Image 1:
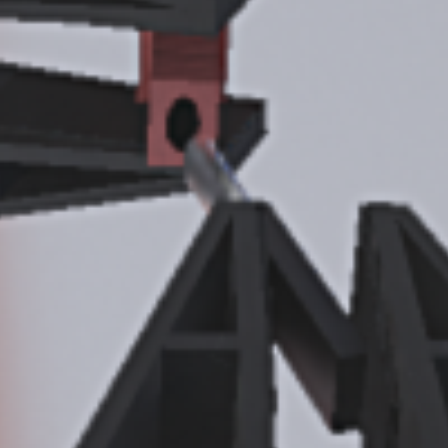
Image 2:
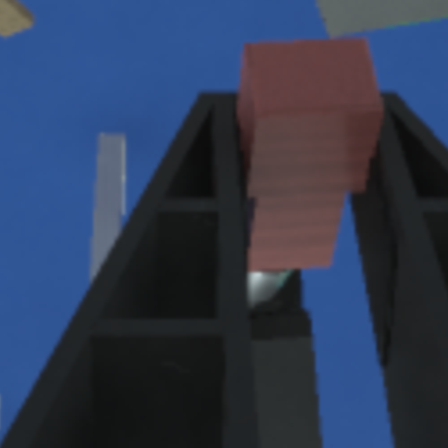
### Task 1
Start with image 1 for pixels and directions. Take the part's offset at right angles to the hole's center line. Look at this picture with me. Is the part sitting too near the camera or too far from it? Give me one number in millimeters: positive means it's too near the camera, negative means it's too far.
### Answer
-0.9 mm

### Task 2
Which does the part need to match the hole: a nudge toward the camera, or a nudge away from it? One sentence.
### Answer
It needs a nudge toward the camera.

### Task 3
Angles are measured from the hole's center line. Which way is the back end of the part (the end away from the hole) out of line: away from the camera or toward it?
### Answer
Away from the camera

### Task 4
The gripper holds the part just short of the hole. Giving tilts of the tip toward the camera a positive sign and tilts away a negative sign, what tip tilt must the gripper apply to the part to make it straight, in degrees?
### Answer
-2°

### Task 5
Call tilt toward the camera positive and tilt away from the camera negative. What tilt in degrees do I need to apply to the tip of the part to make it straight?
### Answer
-2°

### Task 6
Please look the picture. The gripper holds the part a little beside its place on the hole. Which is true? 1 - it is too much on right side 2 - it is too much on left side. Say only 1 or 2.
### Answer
1

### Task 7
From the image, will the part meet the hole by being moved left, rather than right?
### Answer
Yes

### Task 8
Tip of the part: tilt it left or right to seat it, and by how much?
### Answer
Right by 19°

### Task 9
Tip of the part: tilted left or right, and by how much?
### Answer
Left by 19°

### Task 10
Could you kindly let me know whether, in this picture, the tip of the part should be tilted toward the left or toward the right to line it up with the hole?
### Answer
The tip should be tilted toward the right.
